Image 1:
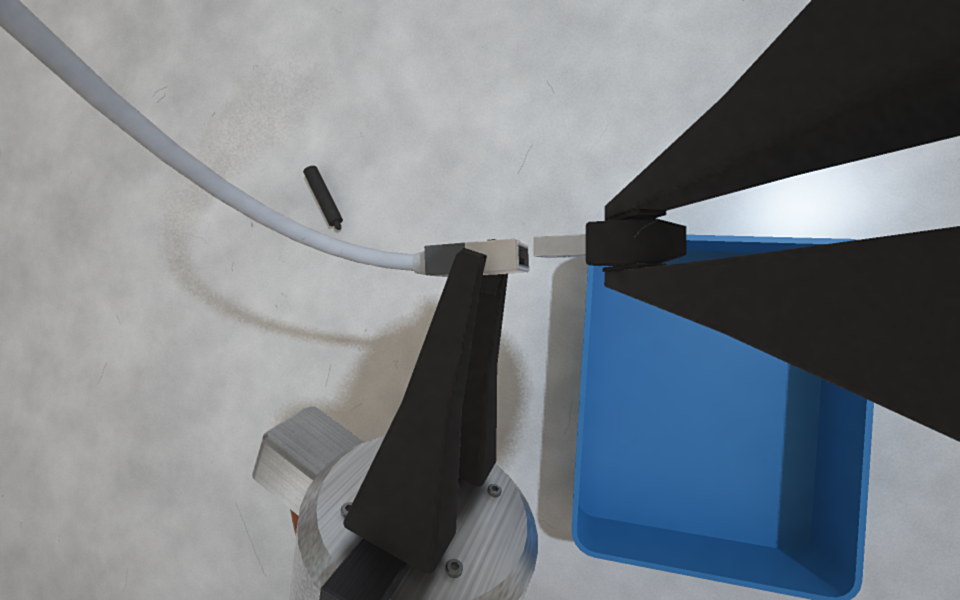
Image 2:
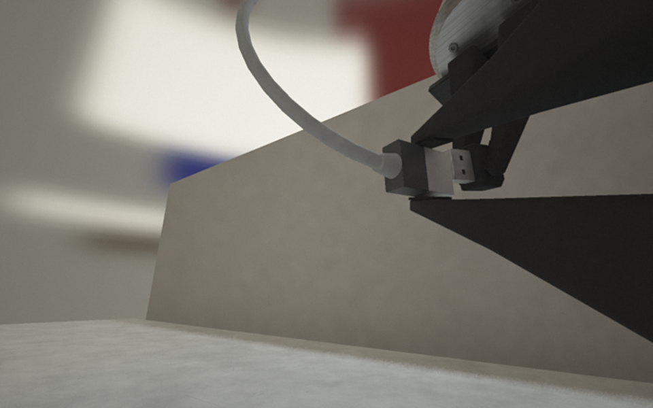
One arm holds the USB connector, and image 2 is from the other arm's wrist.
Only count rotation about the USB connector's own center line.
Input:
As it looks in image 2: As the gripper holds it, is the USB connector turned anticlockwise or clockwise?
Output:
clockwise
